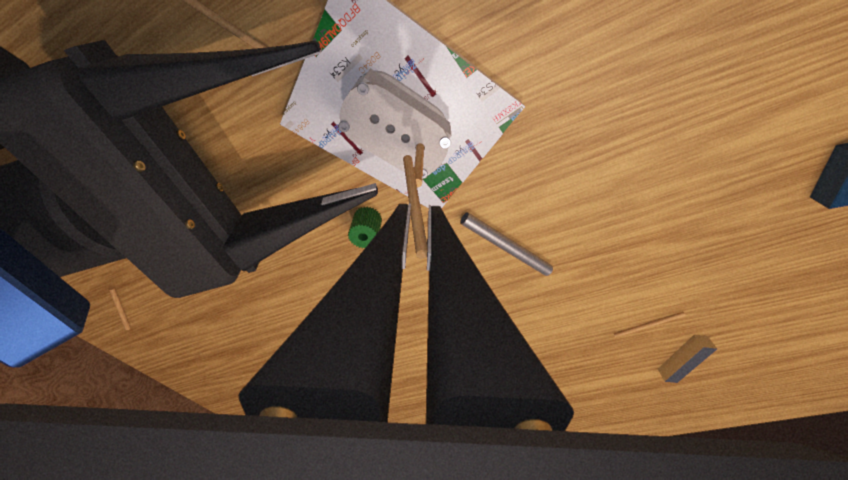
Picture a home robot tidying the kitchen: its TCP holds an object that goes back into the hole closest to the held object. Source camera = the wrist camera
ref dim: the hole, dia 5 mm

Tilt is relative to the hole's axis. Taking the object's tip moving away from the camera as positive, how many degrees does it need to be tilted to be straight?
4°
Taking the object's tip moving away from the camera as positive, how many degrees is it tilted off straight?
-4°
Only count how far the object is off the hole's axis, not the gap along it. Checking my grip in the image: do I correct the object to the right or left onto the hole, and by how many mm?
Left, 2.6 mm
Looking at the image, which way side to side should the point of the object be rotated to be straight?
Right
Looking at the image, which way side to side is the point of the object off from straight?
Left
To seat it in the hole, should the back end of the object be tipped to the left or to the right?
left
